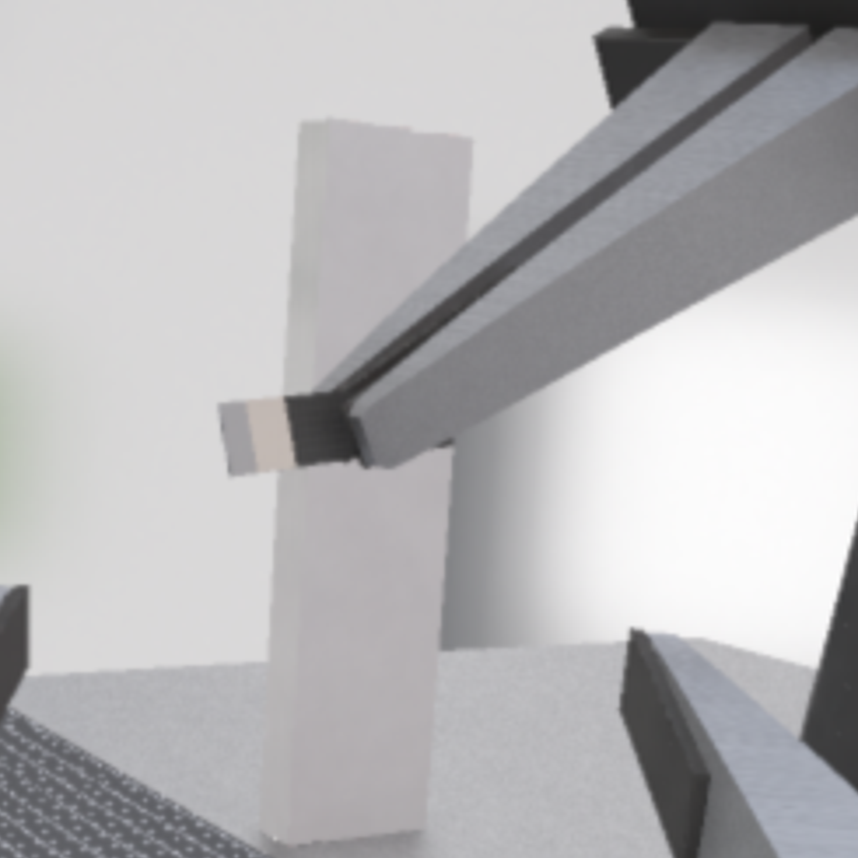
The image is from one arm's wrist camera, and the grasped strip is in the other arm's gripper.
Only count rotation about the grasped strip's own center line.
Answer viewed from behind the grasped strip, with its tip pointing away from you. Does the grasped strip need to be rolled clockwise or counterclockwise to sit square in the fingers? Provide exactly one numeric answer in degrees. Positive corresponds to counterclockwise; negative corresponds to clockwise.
18
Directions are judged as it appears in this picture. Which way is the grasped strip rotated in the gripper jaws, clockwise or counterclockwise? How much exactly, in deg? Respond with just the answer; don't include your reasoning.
counterclockwise, 18°
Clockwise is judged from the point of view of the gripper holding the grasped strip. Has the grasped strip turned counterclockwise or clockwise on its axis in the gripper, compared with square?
clockwise
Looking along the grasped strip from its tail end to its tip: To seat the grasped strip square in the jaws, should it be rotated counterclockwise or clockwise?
counterclockwise
